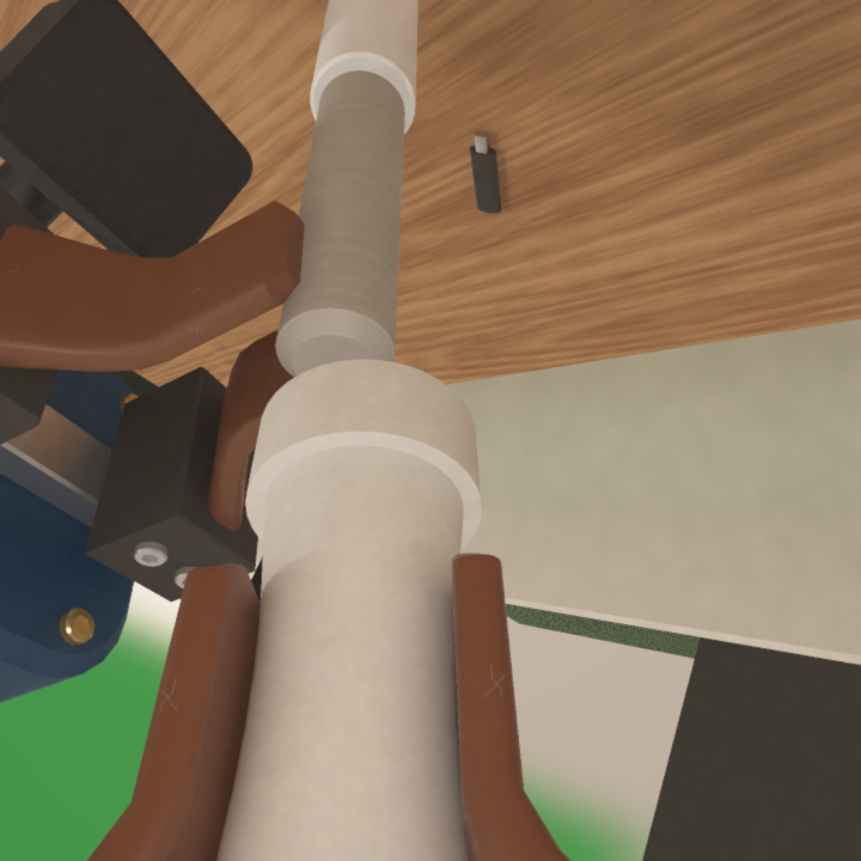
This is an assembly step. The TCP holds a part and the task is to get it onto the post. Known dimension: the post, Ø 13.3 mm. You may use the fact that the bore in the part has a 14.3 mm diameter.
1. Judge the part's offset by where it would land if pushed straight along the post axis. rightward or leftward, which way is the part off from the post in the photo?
rightward
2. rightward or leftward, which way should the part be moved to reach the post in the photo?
leftward
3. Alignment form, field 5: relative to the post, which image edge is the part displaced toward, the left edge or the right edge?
Right edge
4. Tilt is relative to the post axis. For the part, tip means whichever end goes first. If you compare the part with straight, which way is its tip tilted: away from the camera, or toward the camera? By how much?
Away from the camera, 6 degrees
